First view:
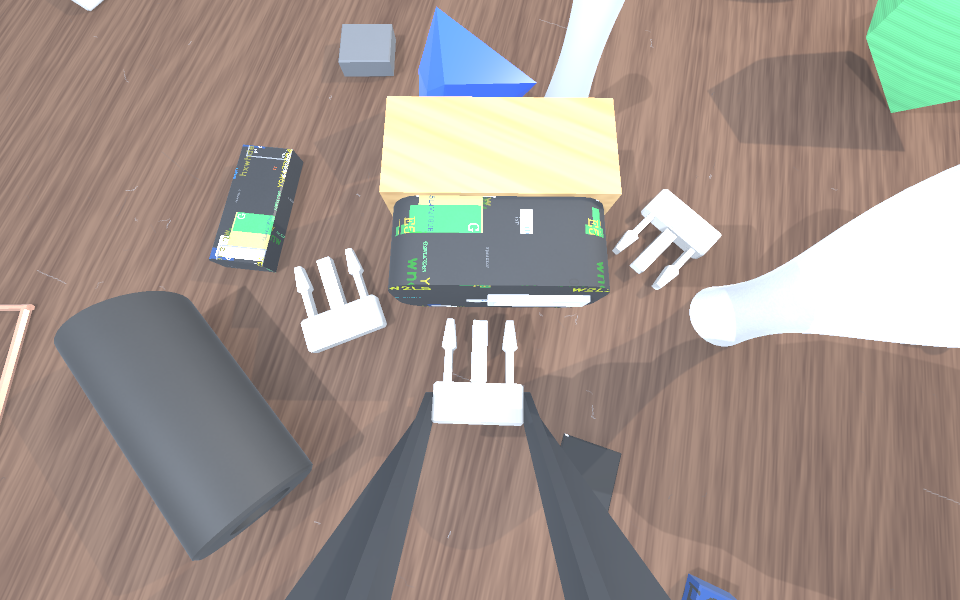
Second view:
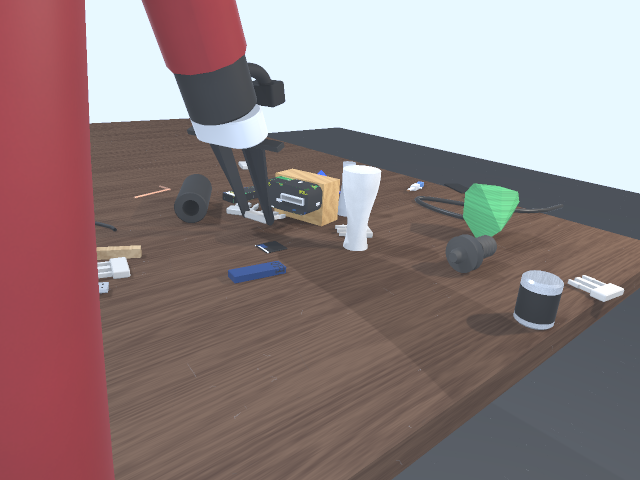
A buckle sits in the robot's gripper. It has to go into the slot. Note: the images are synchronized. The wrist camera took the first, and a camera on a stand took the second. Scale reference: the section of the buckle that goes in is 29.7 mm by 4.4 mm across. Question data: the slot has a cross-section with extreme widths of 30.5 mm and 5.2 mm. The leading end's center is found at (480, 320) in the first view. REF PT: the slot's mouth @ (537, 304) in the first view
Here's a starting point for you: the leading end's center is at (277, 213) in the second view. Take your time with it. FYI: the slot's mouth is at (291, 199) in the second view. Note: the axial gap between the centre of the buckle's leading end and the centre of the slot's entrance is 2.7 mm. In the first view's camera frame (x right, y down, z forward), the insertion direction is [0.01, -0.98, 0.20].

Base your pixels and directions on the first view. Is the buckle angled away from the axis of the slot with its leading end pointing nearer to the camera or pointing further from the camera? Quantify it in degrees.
Further, 6°
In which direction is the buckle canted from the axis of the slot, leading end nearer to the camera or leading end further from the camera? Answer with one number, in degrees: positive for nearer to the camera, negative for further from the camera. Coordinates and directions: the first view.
-6
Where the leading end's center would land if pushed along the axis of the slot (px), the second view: (278, 213)
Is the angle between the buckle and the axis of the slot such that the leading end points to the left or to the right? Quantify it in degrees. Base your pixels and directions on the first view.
Right, 1°
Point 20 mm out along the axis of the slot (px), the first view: (538, 363)
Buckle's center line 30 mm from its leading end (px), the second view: (260, 216)
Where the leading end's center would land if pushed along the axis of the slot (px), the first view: (480, 314)
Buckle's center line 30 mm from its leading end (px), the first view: (478, 397)
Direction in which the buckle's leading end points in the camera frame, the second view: [0.58, -0.16, 0.80]
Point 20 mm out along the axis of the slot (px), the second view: (280, 203)
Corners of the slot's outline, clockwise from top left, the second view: (281, 194), (302, 200), (301, 204), (281, 198)
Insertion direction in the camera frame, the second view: [0.57, -0.26, 0.78]
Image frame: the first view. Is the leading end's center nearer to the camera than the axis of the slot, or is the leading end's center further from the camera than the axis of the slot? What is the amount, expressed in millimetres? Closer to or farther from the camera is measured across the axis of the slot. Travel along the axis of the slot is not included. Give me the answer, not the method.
Further, 19 mm
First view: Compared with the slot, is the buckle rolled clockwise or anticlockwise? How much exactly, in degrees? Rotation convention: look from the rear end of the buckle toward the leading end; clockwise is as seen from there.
0°
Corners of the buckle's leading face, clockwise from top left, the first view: (446, 318), (513, 320), (512, 323), (447, 321)
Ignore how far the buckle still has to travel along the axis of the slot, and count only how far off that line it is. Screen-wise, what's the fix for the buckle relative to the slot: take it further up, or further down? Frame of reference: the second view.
Take it further up on the screen.
